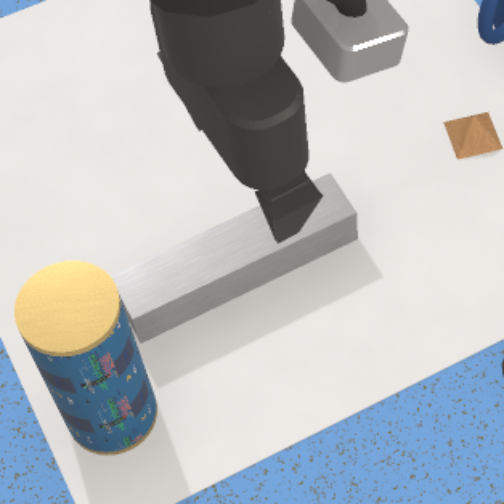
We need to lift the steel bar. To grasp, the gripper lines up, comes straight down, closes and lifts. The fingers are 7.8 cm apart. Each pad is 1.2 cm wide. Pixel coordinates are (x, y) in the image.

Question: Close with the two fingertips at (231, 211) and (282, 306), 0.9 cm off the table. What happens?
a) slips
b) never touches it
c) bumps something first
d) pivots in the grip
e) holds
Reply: e
